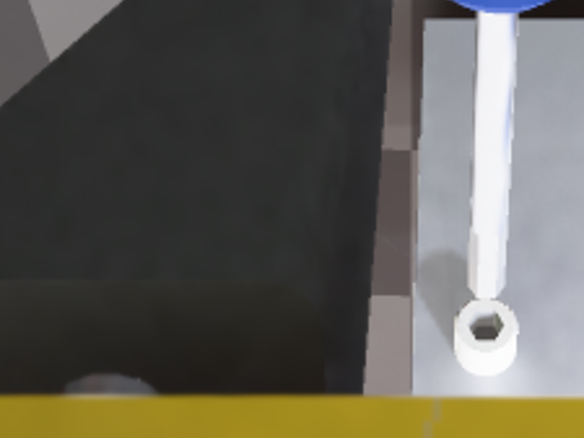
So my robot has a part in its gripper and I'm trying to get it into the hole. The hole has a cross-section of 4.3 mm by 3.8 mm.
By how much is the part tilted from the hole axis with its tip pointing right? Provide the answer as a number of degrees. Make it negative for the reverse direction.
-1
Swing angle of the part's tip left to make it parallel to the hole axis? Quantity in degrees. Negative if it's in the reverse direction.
-1
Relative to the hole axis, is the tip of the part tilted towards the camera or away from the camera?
towards
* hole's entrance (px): [485, 324]
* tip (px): [486, 287]
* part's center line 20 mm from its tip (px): [491, 154]
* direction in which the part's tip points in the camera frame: [-0.02, 0.83, 0.55]
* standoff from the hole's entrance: 10.8 mm
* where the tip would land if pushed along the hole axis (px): [485, 329]
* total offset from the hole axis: 0.5 mm
